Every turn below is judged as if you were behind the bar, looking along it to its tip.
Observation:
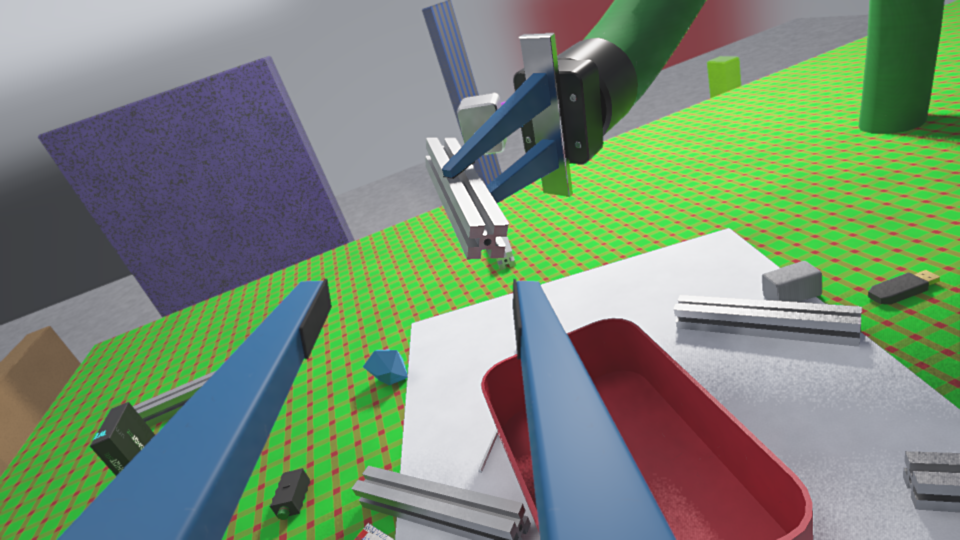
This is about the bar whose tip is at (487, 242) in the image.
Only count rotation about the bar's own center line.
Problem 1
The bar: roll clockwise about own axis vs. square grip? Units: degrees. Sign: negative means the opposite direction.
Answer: -17.3
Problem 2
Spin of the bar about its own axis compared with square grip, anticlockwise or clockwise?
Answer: Anticlockwise
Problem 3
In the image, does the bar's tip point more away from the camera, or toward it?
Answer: Toward
